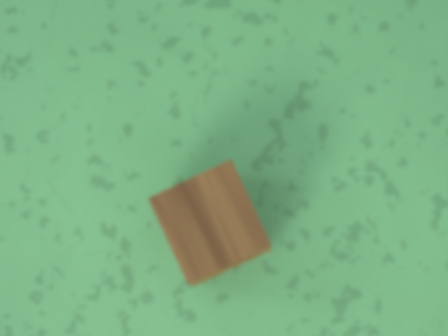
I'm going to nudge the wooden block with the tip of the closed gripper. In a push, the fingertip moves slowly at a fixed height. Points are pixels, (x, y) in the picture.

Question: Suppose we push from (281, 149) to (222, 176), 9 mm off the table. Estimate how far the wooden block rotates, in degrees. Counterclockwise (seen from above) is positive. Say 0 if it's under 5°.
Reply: 38
